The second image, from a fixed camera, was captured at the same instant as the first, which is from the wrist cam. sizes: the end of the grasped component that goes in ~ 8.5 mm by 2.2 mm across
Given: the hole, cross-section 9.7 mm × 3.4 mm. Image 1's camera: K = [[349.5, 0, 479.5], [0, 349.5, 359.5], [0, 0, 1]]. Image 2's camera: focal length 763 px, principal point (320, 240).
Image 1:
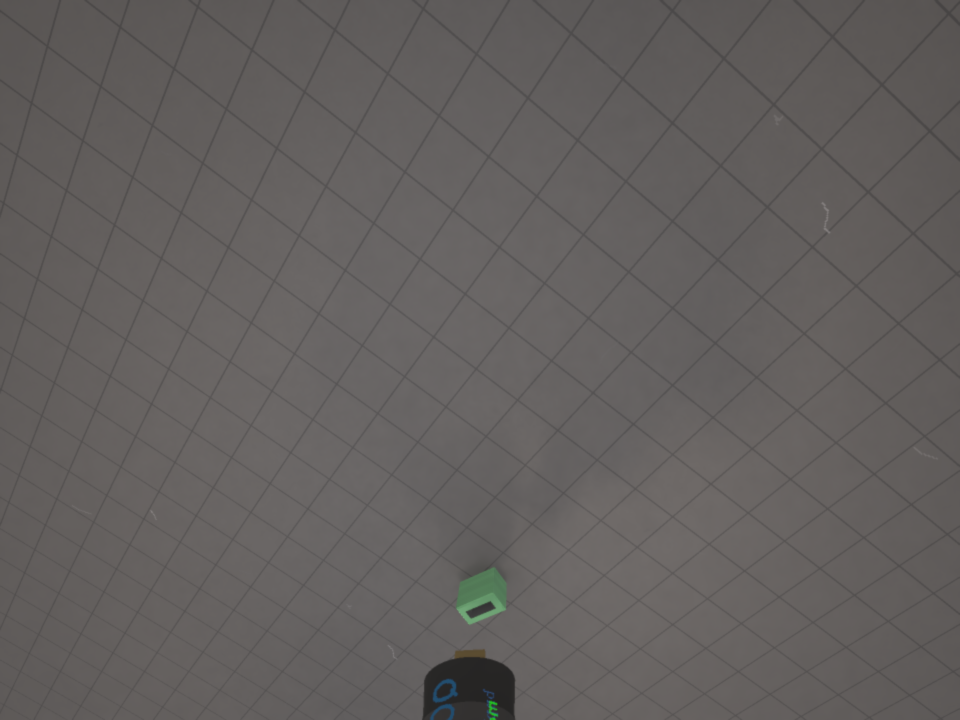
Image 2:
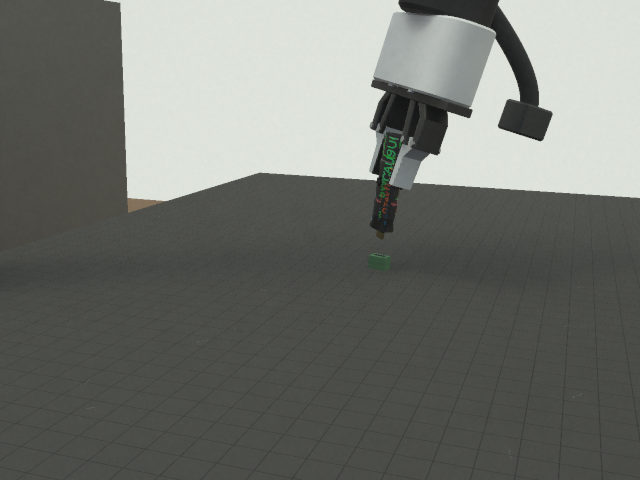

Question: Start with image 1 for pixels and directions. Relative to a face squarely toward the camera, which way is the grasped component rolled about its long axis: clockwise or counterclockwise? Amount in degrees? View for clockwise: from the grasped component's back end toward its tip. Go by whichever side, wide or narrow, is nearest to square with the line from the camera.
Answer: counterclockwise, 5 degrees

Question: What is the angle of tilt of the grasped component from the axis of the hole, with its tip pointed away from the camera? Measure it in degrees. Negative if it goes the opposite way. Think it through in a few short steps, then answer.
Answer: If it were straight, the grasped component would be seen about 56° from end-on
It's seen about 49° from end-on
Its back end leans 56 - 49 = 7° toward the camera, so its tip points away from the camera
=> +7

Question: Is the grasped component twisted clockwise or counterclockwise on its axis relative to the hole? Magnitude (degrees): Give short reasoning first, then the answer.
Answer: Across its tip, its midline runs from (456, 653) to (484, 652)
Matched to the hole, that would run from (458, 659) to (482, 646)
So it's rolled about 29° clockwise
=> clockwise, 29 degrees

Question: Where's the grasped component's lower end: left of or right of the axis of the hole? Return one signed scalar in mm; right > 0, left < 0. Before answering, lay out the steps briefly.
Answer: Tip at (470, 653), hole at (480, 610)
Gap along the axis ≈ 13.1 mm
Pushed straight in, it lands at (475, 609)
Its miss has a component of 5.5 px left
Scale that way ≈ 3.16 px/mm
Offset = 5.5 / 3.16 = 1.7 mm
=> -1.7

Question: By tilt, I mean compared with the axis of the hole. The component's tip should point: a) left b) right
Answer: b
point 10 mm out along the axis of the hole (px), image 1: (477, 642)
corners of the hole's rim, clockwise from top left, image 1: (465, 611), (490, 600), (496, 608), (470, 618)
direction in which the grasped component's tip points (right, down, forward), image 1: [0.00, -0.17, 0.99]
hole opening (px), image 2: (379, 255)
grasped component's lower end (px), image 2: (379, 237)
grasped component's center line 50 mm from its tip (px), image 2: (390, 171)
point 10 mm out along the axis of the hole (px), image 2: (380, 242)
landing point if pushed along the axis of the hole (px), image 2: (378, 254)
